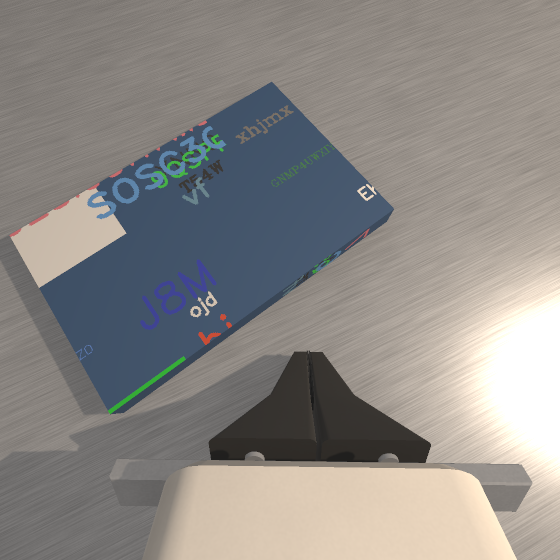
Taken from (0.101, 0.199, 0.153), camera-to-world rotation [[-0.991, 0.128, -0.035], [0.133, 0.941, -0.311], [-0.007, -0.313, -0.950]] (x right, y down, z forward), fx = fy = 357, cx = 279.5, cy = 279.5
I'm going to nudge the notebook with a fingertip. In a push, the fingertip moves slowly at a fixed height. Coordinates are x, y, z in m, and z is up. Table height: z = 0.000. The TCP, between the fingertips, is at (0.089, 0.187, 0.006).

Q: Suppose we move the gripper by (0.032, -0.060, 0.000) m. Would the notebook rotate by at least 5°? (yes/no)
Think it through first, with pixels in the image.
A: The push goes from (307, 361) to (217, 236).
In the image, it goes mostly up.
The center of mass is at (206, 228).
The push's line passes through the center of mass.
Pushing up, through the center of mass, slides it with almost no turn.
Answer: no
